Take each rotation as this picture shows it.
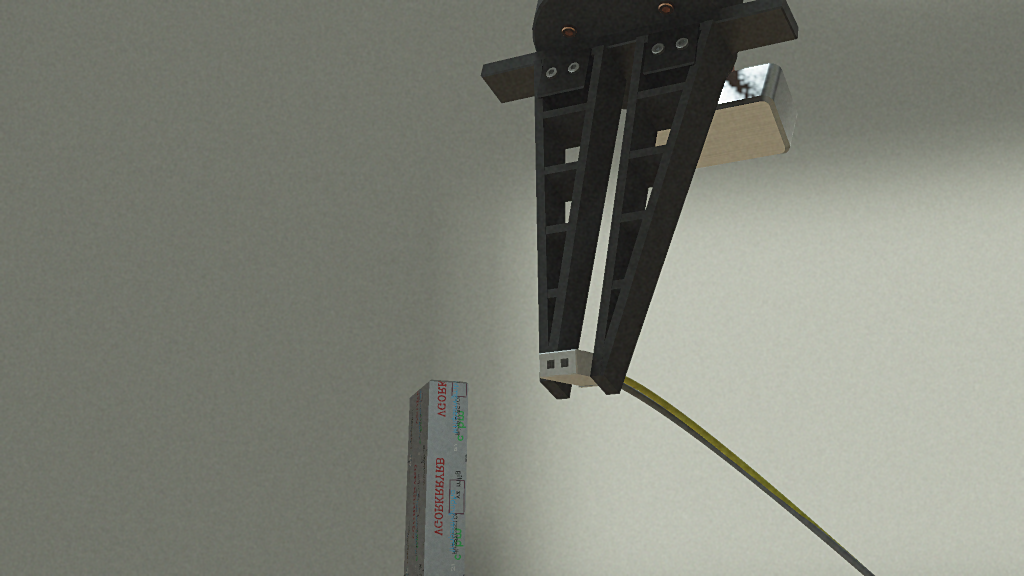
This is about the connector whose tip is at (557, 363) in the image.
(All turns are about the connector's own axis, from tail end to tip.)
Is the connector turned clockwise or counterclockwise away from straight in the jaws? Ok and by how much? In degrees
0 deg

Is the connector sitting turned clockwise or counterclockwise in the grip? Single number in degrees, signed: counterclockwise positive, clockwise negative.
0
